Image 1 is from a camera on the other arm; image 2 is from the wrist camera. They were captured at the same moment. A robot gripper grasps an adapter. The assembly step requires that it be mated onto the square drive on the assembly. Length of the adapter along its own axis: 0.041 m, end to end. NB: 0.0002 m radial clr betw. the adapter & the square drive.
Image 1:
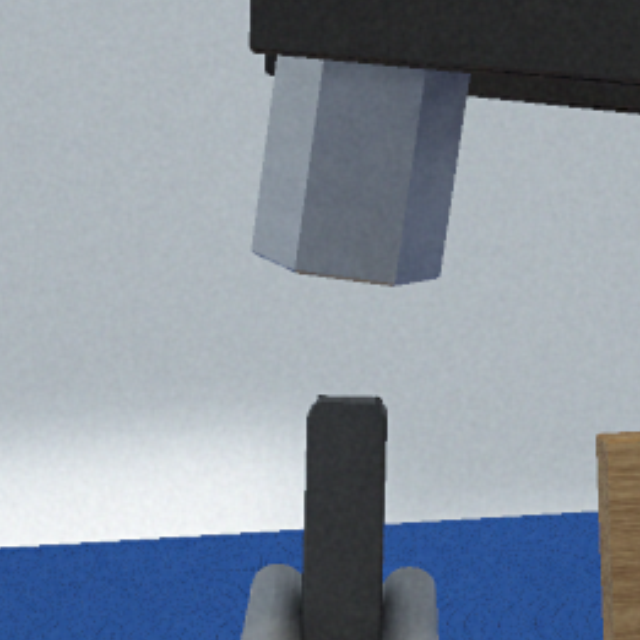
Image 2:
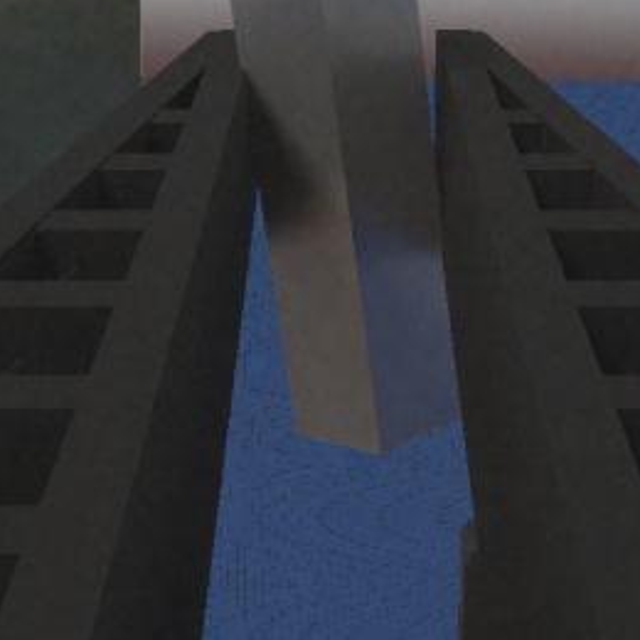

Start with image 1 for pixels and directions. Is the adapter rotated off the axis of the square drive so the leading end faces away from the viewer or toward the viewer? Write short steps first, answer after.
If it were straight, the adapter would be seen about 88° from end-on
It's seen about 81° from end-on
Its rear end leans 88 - 81 = 7° toward the viewer, so its leading end points away from the viewer
So: away
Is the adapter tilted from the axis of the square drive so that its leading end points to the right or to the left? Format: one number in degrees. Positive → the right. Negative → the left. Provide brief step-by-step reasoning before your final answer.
Leading end at (345, 267)
10 mm back along its center line: (364, 133)
If it were straight, that would be at (349, 132)
The difference has a component of 14.8 px to the right
At about 13.57 px/mm, that's 14.8 / 13.57 = 1.1 mm
Its rear end leans asin(1.1 / 10) = 6° that way, so its leading end points to the left
So: -6
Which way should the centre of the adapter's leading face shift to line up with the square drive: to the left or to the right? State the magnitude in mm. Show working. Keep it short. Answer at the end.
Leading end at (345, 267), square drive at (348, 399)
Gap along the axis ≈ 11.1 mm
Pushed straight on, it lands at (341, 416)
Its miss has a component of 6.9 px to the left
Scale that way ≈ 12.94 px/mm
Offset = 6.9 / 12.94 = 0.5 mm
So: right, 0.5 mm
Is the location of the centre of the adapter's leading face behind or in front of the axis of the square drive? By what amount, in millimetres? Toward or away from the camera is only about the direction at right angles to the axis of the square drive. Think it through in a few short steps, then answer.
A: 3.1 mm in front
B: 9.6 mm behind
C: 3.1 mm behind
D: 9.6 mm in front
Image 1: leading end at (345, 267), square drive at (348, 399)
Image 2: leading end at (379, 402), square drive at (503, 536)
Let g be the gap along the axis, d the offset away from image 1's camera, and s the offset to the right in image 1
s ≈ -0.5 mm
In image 1 it looks 9.7 mm out along the axis: 0.99 g + 0.13 d = 9.7
In image 2 it looks -9.6 mm across the axis (right is positive): 0.99 d + 0.11 s = -9.6
Solving: g = 11.1 mm, d = -9.6 mm
So: D
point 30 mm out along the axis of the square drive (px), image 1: (359, 27)
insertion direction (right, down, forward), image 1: [-0.03, 1.00, 0.00]
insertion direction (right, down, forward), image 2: [0.00, 0.96, 0.28]
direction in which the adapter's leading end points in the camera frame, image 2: [0.12, 0.92, 0.38]
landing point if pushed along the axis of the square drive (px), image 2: (378, 532)
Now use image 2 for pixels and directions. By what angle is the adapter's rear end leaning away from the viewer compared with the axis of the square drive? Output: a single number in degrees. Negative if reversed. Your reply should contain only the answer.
-7
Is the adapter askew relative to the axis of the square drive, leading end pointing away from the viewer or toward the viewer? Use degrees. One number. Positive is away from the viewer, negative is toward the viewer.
7
